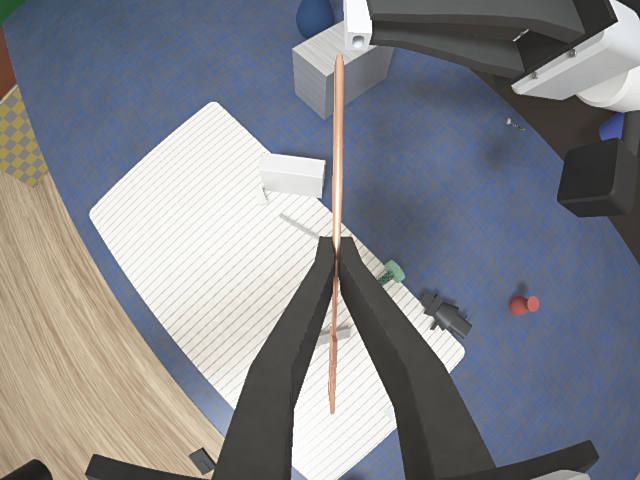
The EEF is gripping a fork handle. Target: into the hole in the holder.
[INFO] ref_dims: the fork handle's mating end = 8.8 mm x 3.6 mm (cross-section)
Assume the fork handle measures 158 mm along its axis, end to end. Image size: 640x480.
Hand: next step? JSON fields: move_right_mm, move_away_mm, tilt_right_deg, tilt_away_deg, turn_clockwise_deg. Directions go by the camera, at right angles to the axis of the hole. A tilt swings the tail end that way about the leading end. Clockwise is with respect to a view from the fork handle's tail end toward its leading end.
{"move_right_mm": 8.2, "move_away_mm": -1.7, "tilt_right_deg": 2, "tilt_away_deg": -6, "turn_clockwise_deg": -2}

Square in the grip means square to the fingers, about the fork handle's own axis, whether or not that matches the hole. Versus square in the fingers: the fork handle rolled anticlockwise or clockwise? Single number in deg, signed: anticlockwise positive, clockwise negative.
-1.6
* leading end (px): [339, 55]
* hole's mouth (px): [358, 41]
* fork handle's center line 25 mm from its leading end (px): [338, 110]
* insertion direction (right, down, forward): [0.00, -1.00, -0.03]
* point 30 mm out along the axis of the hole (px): [360, 104]
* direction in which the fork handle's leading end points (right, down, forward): [0.02, -0.99, -0.14]
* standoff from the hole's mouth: 6.2 mm
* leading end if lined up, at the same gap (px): [358, 53]
